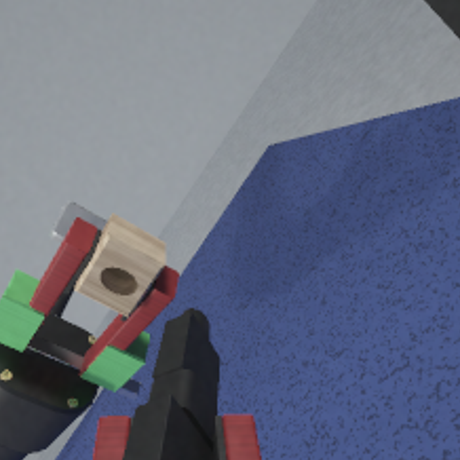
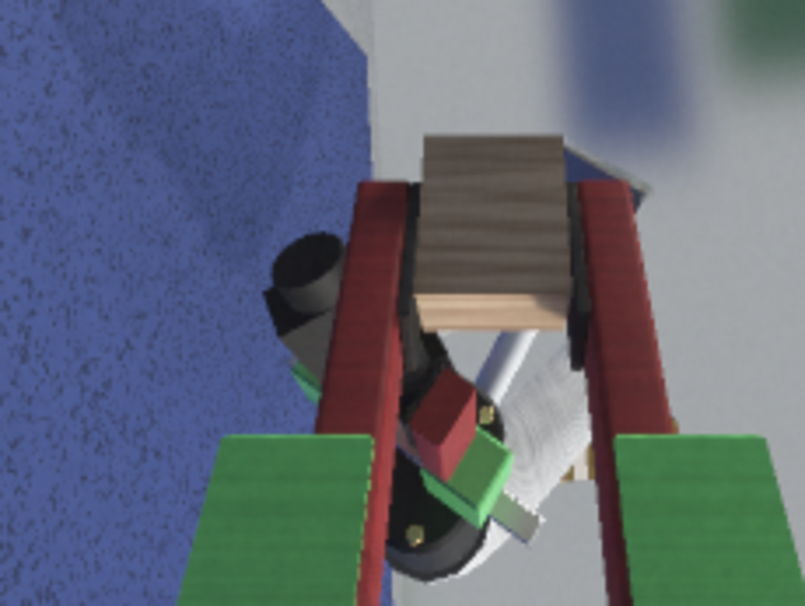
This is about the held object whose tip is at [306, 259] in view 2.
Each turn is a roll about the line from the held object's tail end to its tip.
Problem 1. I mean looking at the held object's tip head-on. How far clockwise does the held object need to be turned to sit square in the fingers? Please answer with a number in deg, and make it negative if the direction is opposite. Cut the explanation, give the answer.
-29

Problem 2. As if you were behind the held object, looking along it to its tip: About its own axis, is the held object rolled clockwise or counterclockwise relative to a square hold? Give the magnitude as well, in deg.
Counterclockwise, 29 degrees

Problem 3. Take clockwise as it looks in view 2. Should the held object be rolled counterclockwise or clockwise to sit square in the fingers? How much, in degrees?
Counterclockwise, 29 degrees
